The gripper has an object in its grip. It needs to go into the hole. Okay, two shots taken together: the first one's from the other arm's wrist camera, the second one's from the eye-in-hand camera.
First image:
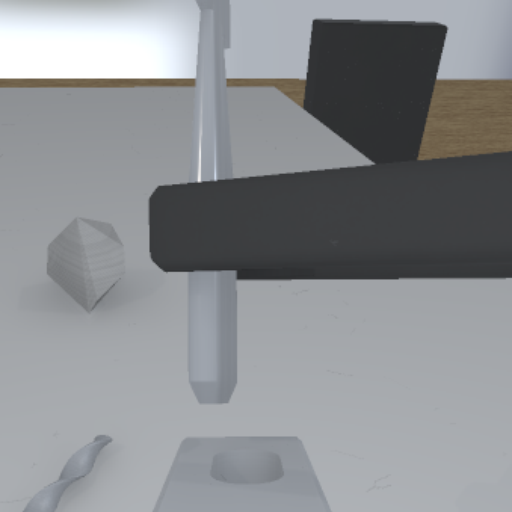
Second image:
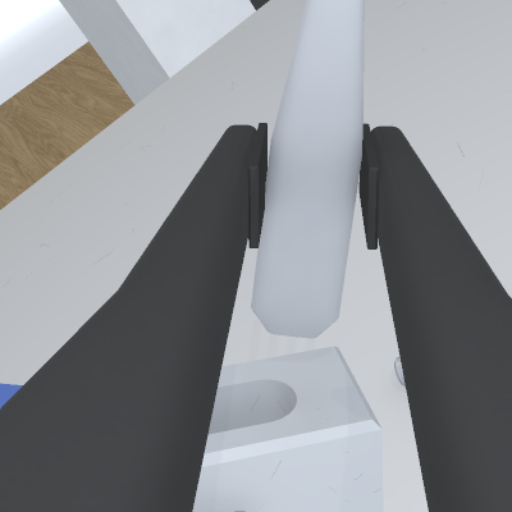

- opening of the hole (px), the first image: [246, 465]
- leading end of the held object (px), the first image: [214, 403]
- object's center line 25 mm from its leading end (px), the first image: [213, 268]
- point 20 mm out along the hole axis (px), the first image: [246, 346]
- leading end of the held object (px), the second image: [292, 331]
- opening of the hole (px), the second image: [234, 405]
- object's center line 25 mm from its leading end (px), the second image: [309, 200]
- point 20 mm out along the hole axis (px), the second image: [228, 300]
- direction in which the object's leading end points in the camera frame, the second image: [-0.12, 0.98, 0.17]
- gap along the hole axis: 9 mm
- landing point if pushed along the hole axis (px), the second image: [294, 373]
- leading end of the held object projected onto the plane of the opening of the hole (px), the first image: [214, 448]

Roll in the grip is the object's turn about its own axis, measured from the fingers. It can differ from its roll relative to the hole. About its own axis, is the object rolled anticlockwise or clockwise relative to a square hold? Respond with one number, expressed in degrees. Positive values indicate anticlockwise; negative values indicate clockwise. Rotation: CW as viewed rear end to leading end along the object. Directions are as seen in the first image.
1

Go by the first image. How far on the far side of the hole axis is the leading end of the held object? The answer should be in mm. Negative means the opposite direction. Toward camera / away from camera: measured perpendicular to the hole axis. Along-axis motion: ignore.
12

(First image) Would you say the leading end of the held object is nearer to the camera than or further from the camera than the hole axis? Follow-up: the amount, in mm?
12 mm further

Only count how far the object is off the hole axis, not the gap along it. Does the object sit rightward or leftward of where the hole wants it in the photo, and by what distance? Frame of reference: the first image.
Leftward, 6 mm

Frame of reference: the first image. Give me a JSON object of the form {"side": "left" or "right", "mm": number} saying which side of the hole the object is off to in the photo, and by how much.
{"side": "left", "mm": 6}

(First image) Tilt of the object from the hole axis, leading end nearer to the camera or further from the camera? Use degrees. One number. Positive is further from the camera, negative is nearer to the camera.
-9

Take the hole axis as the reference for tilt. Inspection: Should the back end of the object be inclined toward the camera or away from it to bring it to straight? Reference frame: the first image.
The back end should be inclined 9° toward the camera.

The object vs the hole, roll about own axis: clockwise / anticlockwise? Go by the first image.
clockwise
